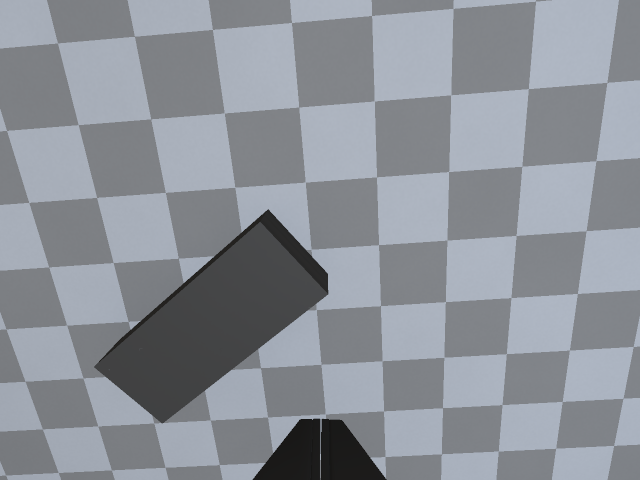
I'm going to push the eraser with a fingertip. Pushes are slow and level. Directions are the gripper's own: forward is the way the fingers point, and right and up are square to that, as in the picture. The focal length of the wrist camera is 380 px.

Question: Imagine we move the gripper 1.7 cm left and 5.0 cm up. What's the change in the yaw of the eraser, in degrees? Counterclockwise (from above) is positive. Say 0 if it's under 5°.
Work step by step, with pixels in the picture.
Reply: The push goes from (320, 426) to (249, 254).
In the picture, it goes mostly up.
The center of mass is at (213, 319). Projected to the push's height, it's at (211, 323).
The push's line passes right of the center of mass.
Pushing up, right of the center of mass, turns it counterclockwise.
Answer: 39
